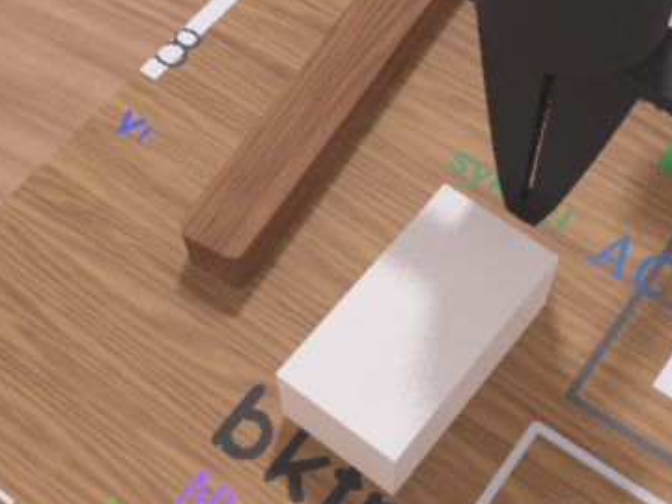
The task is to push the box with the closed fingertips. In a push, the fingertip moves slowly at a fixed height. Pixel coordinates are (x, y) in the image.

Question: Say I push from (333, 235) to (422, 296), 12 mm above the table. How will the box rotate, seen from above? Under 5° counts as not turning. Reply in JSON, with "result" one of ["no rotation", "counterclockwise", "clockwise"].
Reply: {"result": "clockwise"}

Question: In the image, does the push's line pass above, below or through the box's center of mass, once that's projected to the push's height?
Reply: Above it

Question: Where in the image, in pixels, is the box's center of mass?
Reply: (419, 336)

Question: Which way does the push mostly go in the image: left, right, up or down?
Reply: right
